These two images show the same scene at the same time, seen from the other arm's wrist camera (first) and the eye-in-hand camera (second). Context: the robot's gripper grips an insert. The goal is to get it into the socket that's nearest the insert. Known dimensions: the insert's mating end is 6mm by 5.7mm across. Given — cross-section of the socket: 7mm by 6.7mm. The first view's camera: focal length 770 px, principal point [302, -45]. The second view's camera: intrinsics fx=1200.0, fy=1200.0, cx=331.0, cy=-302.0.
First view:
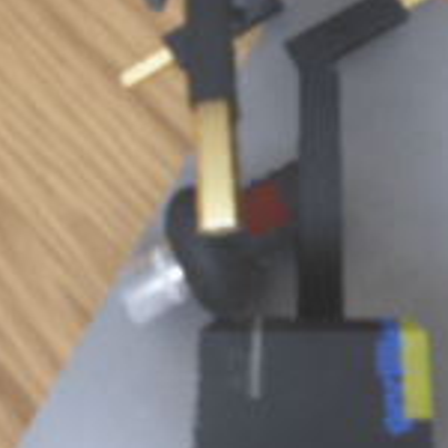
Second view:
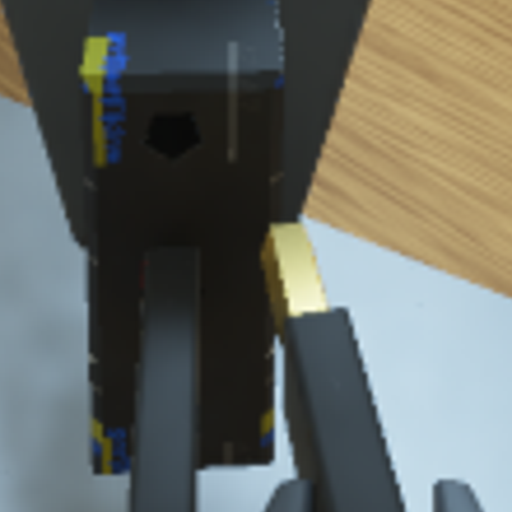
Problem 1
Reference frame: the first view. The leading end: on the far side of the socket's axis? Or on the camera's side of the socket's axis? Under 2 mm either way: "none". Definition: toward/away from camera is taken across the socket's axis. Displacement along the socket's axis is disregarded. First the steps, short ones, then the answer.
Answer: The first view: leading end at [220, 229], socket at [322, 324]
The second view: leading end at [286, 241], socket at [173, 136]
Let g be the gap along the axis, d the offset away from the first view's camera, and s the offset to the right in the first view
s ≈ -12.7 mm
In the first view it looks 11.2 mm out along the axis: 0.99 g - 0.12 d - 0.01 s = 11.2
In the second view it looks 11.0 mm out along the axis: 0.6 g + 0.8 d + 0.08 s = 11.0
Solving: g = 11.9 mm, d = 6.1 mm
So: Far side
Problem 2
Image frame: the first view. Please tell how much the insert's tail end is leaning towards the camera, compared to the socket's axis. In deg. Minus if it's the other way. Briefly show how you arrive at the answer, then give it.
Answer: Leading end at [220, 229]
30 mm back along its center line: [210, 25]
If it were straight, that would be at [233, 24]
The difference has a component of 0.9 px away from the camera
At about 3.06 px/mm, that's 0.9 / 3.06 = 0.3 mm
Its tail end leans asin(0.3 / 30) = 1° that way, so its leading end points towards the camera
So: -1
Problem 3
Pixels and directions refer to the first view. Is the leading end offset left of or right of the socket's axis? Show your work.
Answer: Leading end at [220, 229], socket at [322, 324]
Gap along the axis ≈ 11.9 mm
Pushed straight in, it lands at [214, 330]
Its miss has a component of 107.2 px left
Scale that way ≈ 8.41 px/mm
Offset = 107.2 / 8.41 = 12.7 mm
So: Left
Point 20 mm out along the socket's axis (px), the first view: [320, 155]
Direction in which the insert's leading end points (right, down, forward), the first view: [0.11, 0.84, -0.54]
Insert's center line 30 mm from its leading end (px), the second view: [344, 480]
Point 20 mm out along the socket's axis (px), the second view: [166, 258]
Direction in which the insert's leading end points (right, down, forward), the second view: [-0.21, -0.29, 0.93]
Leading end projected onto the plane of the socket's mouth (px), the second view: [280, 171]
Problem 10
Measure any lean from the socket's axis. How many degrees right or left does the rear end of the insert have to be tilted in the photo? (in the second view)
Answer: 7° left.
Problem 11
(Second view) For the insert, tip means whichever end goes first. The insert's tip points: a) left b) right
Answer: a
